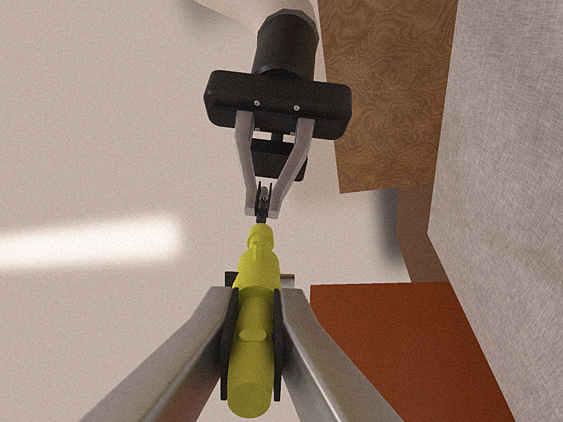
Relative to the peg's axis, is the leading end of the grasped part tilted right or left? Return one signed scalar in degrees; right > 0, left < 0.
0.0
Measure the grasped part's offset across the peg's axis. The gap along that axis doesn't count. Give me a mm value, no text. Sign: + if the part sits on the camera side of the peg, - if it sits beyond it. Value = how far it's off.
-1.7
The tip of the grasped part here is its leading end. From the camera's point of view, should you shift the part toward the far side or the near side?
The near side
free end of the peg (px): (261, 221)
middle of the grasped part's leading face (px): (261, 234)
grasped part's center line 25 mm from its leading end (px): (260, 250)
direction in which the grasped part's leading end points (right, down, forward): [-0.01, -0.21, 0.98]
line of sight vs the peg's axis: 15.5°
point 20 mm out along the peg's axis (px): (260, 229)
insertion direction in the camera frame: [-0.01, -0.21, 0.98]
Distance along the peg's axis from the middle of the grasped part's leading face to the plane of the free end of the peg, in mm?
Can't tell exactly at this size: roughly 19 to 38 mm. A closer look would settle it.
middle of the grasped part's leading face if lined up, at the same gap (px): (260, 231)
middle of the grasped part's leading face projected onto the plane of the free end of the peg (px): (262, 223)
